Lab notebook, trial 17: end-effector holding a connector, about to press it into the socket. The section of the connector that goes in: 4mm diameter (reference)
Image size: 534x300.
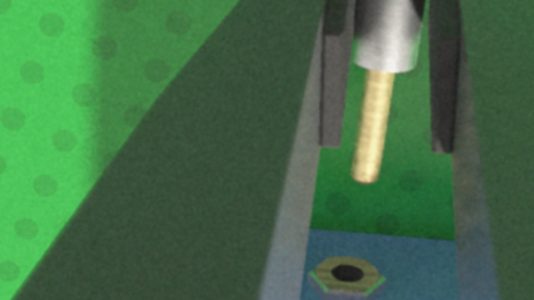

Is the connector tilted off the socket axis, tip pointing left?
yes
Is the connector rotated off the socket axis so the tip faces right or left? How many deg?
left, 2.8 degrees
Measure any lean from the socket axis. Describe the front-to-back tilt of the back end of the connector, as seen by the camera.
Leaning away from the camera
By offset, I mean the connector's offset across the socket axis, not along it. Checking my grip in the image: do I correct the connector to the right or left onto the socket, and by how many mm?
Left, 1 mm
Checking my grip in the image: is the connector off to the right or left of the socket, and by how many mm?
Right, 1 mm
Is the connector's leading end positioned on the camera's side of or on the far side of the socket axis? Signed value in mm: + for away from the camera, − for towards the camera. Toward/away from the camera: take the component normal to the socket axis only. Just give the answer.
2
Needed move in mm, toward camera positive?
2 mm
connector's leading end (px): [364, 179]
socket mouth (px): [347, 273]
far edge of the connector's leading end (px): [364, 175]
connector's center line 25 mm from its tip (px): [389, 11]
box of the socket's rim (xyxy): [330, 264, 363, 282]
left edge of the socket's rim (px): [330, 271]
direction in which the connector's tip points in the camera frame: [-0.13, 0.96, 0.26]
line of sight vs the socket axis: 58.3 degrees
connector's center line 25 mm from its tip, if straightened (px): [379, 13]
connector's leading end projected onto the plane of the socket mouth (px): [355, 266]
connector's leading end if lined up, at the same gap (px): [355, 185]
